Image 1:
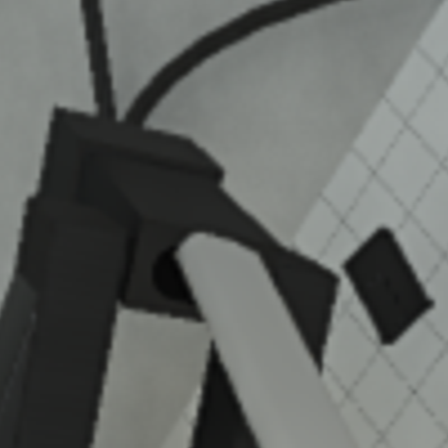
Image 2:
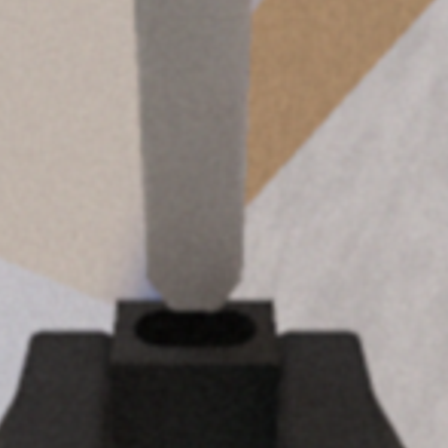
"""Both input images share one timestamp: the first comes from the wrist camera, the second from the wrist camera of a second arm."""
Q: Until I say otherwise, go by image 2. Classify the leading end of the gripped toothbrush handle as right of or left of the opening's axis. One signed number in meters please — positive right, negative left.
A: 0.0000
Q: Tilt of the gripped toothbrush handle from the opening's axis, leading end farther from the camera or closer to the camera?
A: Farther
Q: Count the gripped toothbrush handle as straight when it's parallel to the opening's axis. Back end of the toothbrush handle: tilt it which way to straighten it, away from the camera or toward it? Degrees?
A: Away from the camera, 9°
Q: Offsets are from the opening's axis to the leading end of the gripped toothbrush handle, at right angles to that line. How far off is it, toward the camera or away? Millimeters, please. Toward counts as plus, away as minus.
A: -4.3 mm
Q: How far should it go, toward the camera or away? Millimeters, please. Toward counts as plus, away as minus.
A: +4.3 mm
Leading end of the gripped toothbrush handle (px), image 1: (213, 246)
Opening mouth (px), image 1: (205, 278)
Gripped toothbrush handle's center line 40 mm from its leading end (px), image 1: (290, 407)
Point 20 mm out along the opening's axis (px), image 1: (247, 328)
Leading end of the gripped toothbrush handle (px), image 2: (194, 302)
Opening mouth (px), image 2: (195, 327)
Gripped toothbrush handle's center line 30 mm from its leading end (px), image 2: (193, 69)
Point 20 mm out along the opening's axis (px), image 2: (195, 162)
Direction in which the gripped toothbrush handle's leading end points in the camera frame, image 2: [0.01, 0.73, 0.69]
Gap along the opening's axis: 0.0004 m
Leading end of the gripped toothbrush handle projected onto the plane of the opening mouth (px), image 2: (194, 304)
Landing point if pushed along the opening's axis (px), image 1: (212, 245)
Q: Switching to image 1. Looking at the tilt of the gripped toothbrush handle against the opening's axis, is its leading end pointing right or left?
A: Right
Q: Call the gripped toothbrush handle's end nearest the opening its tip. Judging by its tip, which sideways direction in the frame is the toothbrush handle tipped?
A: Right
